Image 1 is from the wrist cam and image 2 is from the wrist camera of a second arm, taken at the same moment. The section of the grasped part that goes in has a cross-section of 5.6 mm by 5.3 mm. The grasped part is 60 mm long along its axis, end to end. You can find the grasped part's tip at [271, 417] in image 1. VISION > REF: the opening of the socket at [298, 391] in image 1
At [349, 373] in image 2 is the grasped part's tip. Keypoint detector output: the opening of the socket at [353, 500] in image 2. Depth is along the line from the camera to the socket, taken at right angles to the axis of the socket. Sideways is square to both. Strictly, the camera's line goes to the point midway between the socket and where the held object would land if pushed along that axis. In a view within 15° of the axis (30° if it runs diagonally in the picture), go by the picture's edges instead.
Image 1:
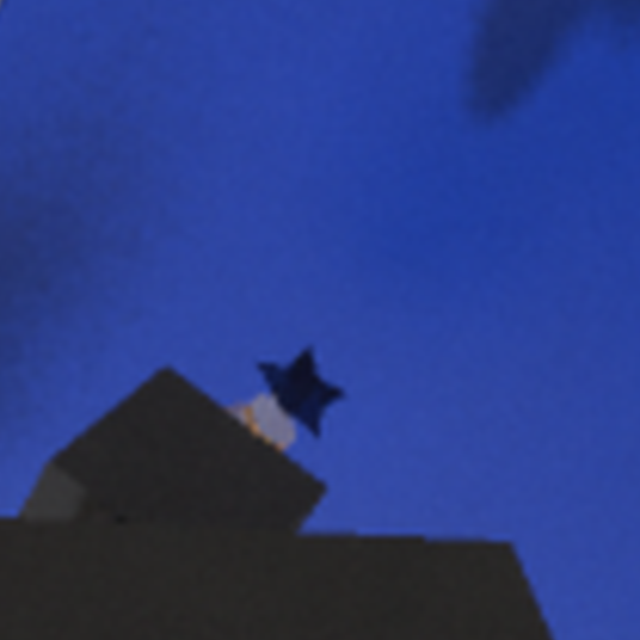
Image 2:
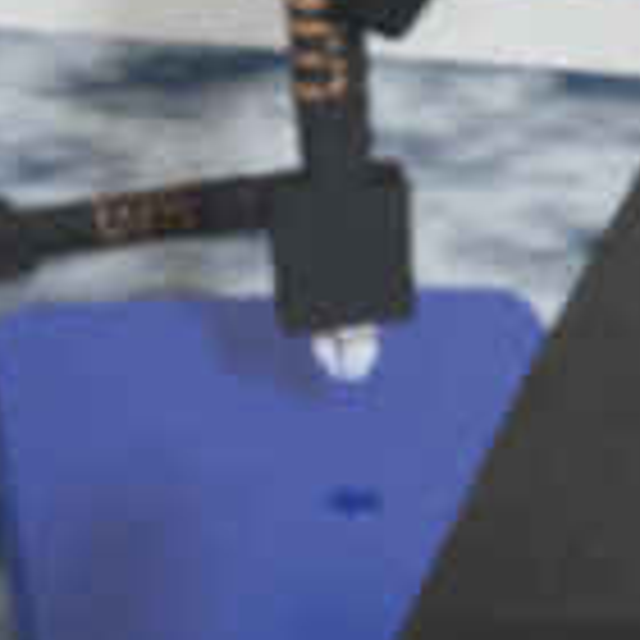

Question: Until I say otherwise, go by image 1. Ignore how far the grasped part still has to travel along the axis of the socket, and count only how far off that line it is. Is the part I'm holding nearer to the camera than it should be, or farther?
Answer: It's nearer than it should be.
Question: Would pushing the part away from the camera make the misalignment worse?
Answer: No
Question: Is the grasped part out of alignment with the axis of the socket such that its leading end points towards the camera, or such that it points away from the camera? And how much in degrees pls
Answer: Towards, 4°
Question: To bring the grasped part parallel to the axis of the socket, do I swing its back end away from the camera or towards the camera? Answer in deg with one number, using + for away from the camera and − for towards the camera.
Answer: -4
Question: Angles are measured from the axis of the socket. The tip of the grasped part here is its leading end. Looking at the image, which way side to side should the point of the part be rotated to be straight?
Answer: Left
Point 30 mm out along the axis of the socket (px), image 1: [113, 598]
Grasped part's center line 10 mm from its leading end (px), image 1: [195, 485]
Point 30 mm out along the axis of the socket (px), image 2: [354, 198]
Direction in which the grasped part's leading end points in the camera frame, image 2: [0.00, 0.86, 0.52]
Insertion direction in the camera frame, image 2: [-0.05, 0.89, 0.45]
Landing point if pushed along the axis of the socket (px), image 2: [348, 481]
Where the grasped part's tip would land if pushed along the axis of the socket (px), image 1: [332, 349]
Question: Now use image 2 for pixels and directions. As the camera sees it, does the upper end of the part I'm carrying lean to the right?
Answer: No
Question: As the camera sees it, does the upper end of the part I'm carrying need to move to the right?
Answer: Yes
